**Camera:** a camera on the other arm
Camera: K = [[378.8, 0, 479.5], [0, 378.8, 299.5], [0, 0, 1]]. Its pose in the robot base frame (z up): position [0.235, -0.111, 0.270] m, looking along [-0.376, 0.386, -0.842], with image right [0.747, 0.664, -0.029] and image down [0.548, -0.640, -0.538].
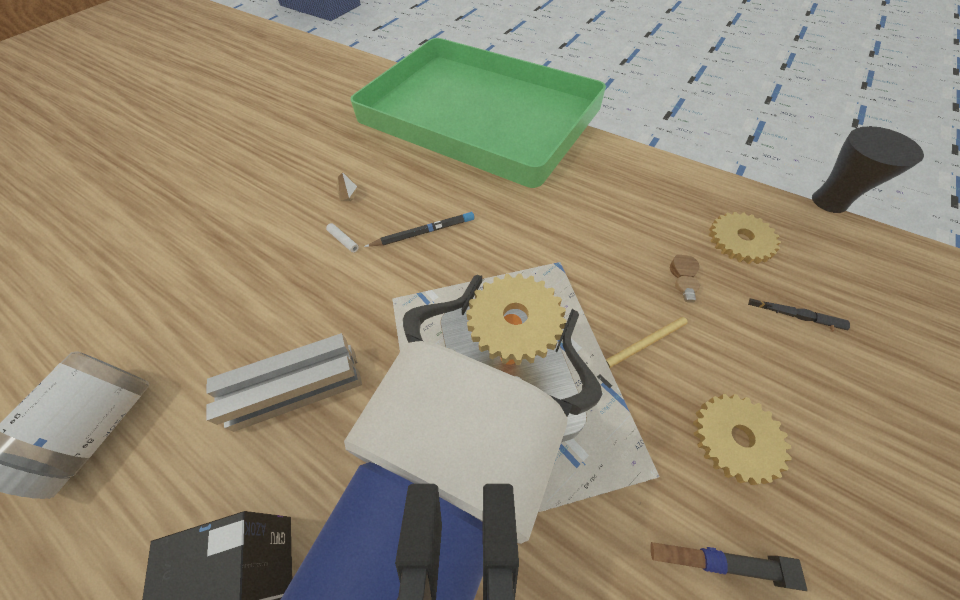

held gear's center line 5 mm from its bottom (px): (515, 315)
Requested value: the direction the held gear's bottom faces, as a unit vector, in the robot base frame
[0.01, 0.02, -1.00]
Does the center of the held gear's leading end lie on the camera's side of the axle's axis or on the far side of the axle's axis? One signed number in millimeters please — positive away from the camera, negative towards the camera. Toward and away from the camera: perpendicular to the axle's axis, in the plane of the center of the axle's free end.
2
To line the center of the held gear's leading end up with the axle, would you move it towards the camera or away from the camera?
towards
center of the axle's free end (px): (511, 322)
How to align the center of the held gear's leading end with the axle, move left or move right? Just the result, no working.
left
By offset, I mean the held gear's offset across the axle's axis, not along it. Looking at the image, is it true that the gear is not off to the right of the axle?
No
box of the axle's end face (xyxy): [501, 313, 522, 331]
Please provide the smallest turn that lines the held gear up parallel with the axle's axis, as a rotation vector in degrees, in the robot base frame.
[-1, 1, 0]
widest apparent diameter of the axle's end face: 21 px
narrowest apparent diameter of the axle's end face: 18 px
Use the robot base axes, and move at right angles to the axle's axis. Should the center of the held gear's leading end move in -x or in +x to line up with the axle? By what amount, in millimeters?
1 mm -x
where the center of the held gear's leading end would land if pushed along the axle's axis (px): (515, 320)
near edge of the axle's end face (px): (510, 331)
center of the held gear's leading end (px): (515, 319)
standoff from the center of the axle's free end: 1 mm
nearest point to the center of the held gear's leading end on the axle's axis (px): (511, 322)
